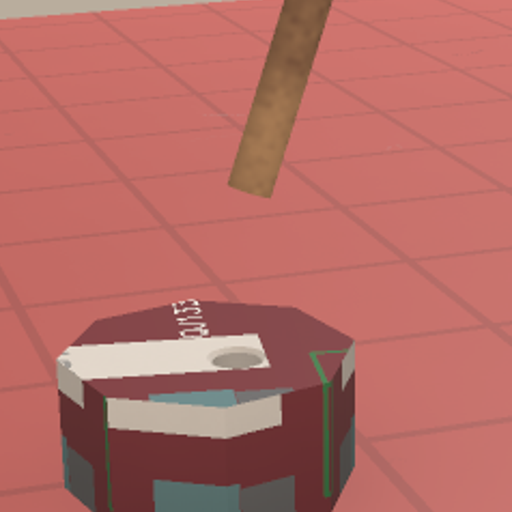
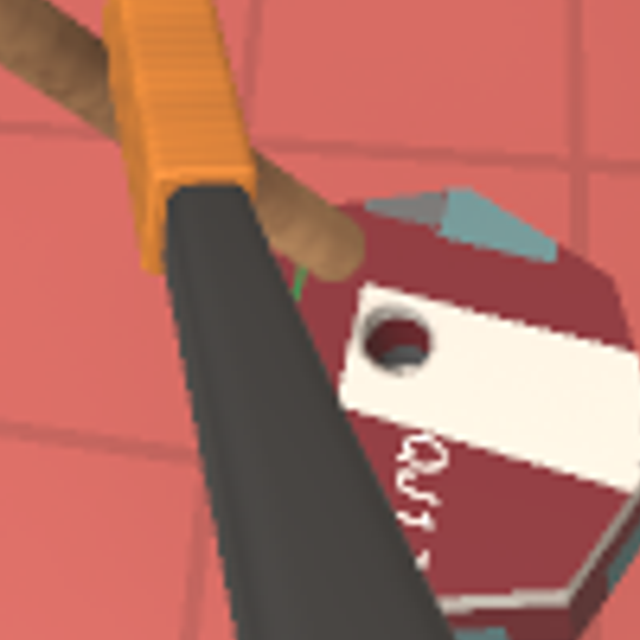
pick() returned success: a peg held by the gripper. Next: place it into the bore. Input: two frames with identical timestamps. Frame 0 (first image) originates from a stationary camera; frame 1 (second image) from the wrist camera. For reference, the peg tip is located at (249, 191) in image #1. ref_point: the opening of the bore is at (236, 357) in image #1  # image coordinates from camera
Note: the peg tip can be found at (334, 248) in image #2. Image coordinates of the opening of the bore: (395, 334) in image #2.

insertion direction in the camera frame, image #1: [0.03, 0.93, 0.36]
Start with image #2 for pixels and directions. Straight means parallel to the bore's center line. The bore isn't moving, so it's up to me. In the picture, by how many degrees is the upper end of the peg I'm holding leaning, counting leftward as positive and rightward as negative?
21°
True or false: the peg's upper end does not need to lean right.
false
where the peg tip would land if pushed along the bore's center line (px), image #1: (252, 351)
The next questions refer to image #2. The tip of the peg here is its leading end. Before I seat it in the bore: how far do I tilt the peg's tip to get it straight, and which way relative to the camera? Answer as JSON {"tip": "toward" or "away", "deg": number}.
{"tip": "away", "deg": 3}
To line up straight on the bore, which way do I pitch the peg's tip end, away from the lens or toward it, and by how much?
Away from the lens, 3°
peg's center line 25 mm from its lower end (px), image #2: (204, 157)
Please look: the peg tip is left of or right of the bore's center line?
left
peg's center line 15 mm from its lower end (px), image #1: (278, 97)
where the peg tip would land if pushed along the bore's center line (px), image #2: (367, 344)
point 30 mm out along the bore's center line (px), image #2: (361, 221)
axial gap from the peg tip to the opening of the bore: 26 mm
